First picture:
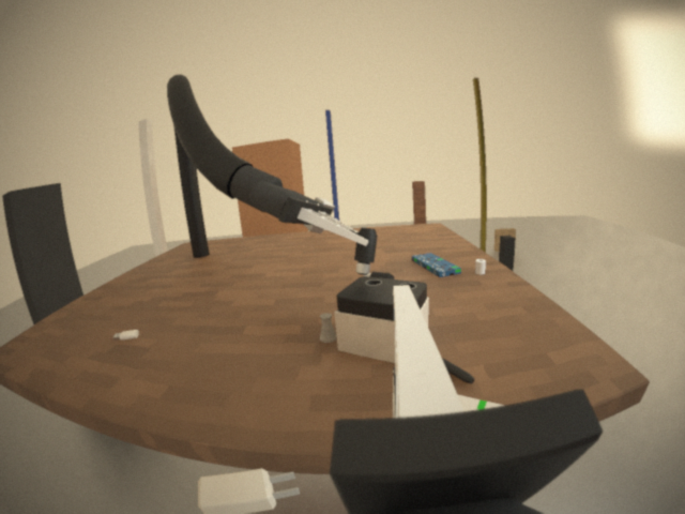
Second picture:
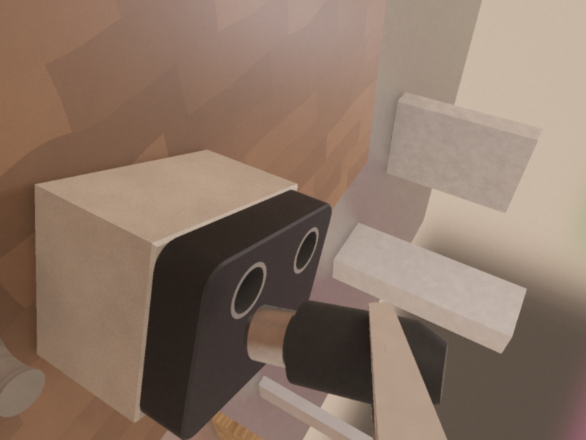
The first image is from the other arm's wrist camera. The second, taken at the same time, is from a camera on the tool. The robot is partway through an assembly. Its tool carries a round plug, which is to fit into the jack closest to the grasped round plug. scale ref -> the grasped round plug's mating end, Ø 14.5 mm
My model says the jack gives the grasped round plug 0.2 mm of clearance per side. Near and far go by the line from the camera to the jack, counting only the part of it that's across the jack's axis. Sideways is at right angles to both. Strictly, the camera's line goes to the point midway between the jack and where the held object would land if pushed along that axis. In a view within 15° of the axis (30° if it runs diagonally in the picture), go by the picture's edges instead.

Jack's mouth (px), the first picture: (373, 282)
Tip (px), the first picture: (362, 274)
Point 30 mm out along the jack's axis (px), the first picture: (372, 255)
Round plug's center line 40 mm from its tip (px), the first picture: (367, 236)
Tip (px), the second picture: (252, 330)
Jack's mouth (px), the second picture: (249, 290)
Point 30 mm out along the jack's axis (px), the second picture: (341, 336)
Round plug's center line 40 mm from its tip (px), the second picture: (405, 363)
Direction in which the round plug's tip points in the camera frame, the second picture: [-0.92, -0.11, 0.38]
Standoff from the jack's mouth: 9.2 mm
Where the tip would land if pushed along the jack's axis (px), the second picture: (225, 315)
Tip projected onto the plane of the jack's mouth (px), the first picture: (362, 282)
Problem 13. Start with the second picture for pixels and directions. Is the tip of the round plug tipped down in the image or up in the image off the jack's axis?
Down
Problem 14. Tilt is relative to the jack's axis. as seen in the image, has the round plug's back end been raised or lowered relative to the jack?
it's been raised.
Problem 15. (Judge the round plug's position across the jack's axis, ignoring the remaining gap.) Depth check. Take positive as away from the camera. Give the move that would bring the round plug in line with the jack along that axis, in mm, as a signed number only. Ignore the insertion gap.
+7.0
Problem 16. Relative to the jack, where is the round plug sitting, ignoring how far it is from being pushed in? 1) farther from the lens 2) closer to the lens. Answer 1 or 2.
2
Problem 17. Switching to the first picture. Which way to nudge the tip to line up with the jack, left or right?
Right
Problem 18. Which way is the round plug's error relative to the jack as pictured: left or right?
Left
